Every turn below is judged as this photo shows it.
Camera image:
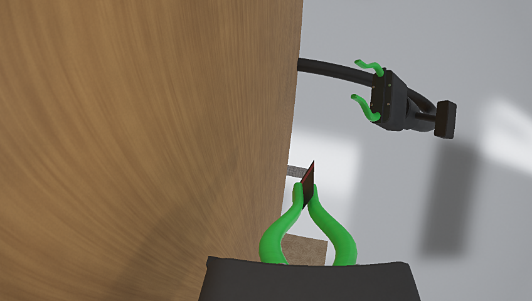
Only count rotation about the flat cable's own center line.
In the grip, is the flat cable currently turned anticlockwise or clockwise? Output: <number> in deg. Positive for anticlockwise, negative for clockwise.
-17
